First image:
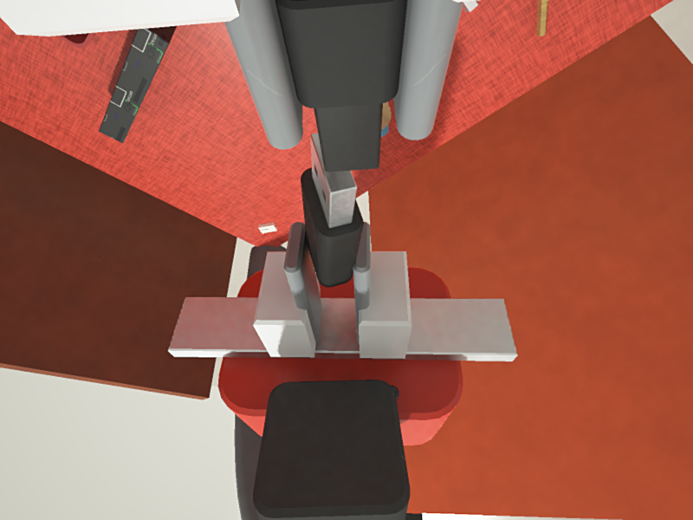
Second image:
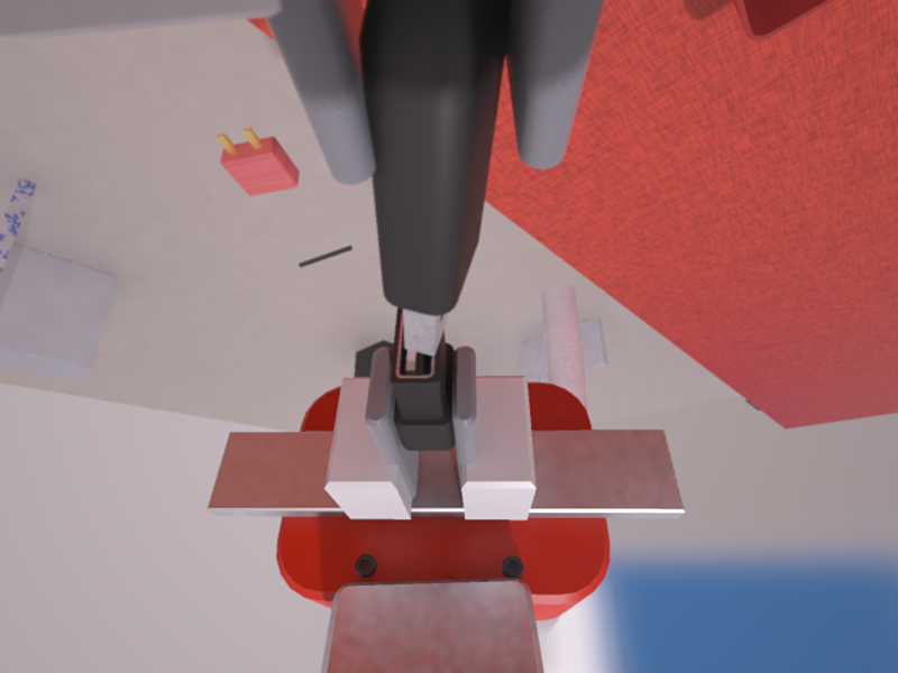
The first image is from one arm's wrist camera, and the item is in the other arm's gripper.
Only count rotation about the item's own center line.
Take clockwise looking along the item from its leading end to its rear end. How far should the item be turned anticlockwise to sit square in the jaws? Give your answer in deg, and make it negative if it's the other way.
-18
